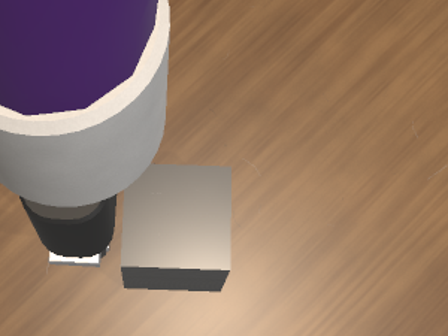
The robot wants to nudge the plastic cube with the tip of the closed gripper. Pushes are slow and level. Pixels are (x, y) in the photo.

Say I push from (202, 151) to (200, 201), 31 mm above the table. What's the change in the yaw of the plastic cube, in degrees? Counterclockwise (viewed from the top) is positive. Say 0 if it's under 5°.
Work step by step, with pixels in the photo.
In the photo, it goes mostly down.
The center of mass is at (175, 230).
The push's line passes right of the center of mass.
Pushing down, right of the center of mass, turns it clockwise.
Answer: -11
